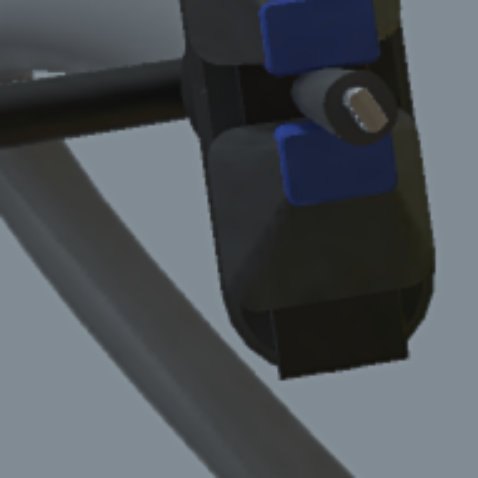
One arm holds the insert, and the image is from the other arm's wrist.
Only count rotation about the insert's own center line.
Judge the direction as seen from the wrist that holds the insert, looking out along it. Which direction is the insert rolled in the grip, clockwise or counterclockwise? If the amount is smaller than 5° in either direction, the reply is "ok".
Clockwise
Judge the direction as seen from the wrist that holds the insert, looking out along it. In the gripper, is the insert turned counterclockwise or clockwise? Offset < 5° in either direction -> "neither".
Clockwise
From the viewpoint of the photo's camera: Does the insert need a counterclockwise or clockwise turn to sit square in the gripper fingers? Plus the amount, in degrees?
Clockwise, 26°
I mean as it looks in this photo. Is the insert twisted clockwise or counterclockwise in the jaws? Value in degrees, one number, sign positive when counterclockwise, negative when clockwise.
26
